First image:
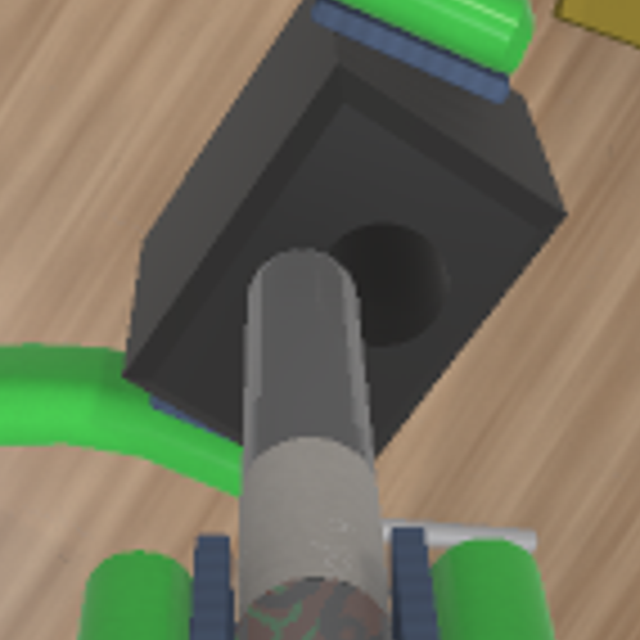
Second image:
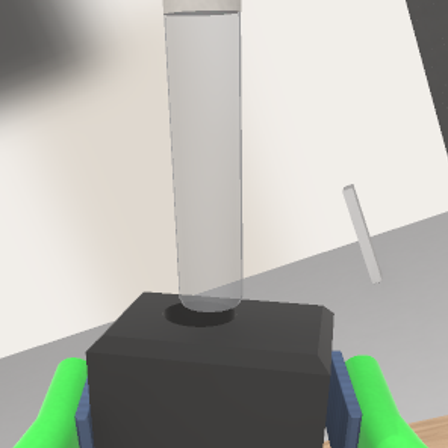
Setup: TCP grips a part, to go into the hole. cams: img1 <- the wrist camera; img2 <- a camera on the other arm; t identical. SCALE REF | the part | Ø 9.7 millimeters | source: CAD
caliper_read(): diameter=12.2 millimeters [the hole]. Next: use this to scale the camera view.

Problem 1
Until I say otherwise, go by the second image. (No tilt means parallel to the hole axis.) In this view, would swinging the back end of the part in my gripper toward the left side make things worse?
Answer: Yes
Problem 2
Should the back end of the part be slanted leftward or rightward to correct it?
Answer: It should be slanted rightward.
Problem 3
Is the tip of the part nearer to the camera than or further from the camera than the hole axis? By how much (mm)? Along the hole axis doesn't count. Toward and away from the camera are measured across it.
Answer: Nearer, 7 mm
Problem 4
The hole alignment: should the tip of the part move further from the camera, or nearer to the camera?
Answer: Further
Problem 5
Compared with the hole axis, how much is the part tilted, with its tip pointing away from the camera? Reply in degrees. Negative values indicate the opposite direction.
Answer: 1
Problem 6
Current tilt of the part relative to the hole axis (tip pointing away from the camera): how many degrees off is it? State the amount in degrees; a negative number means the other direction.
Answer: 1
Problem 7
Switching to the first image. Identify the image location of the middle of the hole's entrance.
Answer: [381, 286]
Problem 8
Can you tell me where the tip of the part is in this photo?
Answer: [302, 297]
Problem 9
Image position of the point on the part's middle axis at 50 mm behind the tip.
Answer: [312, 579]
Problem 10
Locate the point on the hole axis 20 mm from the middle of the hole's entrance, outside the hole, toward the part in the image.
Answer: [394, 384]
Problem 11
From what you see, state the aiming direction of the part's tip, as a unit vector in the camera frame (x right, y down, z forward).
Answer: [-0.01, -0.48, 0.88]
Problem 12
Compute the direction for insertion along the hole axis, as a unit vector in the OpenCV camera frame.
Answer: [-0.01, -0.52, 0.85]
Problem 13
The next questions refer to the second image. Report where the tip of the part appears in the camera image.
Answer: [211, 301]
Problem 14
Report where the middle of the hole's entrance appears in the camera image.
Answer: [199, 313]
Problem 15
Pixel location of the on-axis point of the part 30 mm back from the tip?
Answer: [204, 89]
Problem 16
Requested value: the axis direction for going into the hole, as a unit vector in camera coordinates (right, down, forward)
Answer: [-0.01, 0.91, 0.41]
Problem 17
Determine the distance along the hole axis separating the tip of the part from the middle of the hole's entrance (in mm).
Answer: 5 mm
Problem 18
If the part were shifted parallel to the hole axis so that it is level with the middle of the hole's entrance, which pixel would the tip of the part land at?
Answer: [210, 329]
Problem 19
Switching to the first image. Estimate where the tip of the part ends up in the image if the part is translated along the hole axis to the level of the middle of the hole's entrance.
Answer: [301, 276]
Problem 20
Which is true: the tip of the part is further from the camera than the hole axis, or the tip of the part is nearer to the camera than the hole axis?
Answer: Nearer
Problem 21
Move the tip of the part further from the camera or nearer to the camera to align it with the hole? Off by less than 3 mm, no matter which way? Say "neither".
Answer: neither
